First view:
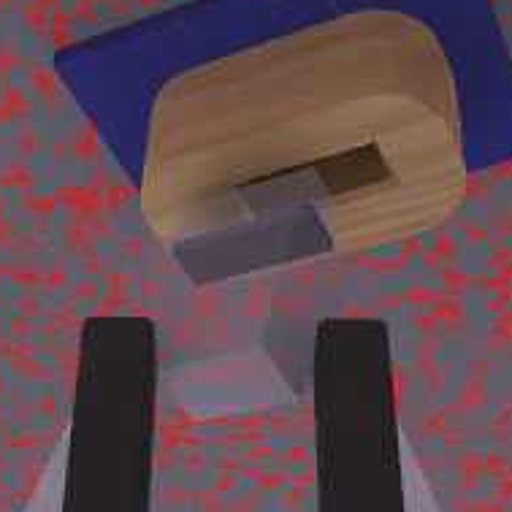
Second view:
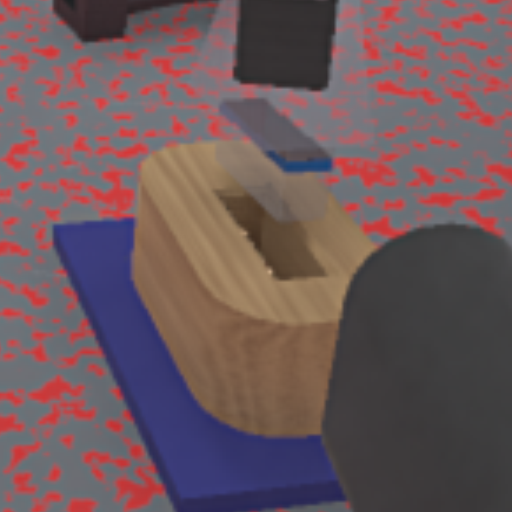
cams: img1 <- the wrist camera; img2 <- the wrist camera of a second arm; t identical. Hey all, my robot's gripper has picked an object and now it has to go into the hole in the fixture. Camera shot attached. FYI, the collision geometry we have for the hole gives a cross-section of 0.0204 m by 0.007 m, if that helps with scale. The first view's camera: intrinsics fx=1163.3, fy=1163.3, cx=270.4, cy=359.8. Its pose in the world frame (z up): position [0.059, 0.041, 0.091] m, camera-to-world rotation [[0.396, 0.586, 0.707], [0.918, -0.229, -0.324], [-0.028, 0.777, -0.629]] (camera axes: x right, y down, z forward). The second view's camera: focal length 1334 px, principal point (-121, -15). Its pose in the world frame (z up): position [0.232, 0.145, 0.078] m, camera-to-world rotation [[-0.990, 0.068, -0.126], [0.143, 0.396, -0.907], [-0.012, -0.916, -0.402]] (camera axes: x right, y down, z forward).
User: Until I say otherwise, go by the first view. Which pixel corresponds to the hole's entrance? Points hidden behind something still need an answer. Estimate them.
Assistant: (312, 186)
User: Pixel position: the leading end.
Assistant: (259, 202)
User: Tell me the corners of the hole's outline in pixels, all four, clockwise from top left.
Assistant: (233, 189), (375, 146), (392, 183), (254, 224)
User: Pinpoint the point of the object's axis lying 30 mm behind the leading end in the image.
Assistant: (228, 374)
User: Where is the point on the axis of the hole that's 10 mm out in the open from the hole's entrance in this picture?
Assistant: (312, 239)
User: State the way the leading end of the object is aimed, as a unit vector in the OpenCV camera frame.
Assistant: [0.12, -0.76, 0.64]
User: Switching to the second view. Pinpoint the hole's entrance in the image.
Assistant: (273, 229)
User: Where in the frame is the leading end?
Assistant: (266, 188)
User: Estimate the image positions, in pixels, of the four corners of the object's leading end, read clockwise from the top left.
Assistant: (216, 159), (256, 157), (321, 219), (277, 223)
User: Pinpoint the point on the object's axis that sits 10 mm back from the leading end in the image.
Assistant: (275, 124)
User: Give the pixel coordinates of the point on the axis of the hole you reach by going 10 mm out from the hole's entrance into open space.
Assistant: (281, 167)
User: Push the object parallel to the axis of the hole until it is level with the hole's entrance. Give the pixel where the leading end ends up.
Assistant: (265, 201)
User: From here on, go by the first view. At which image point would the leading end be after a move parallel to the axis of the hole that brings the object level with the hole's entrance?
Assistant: (260, 191)
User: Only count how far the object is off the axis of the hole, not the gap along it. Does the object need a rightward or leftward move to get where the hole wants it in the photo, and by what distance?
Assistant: Rightward, 7.1 mm
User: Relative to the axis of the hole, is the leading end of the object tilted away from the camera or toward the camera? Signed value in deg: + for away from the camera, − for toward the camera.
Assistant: 1
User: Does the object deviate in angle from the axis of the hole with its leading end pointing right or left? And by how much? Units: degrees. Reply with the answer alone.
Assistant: right, 5 deg
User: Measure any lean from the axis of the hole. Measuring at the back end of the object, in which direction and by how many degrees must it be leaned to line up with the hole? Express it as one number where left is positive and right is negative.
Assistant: -5°
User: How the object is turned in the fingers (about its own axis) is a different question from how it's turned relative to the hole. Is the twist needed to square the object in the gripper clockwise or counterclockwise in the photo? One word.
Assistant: clockwise
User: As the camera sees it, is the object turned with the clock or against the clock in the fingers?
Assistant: against
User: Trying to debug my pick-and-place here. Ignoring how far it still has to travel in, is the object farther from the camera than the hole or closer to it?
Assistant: Farther
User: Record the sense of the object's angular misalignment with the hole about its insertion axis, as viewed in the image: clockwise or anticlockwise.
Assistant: anticlockwise
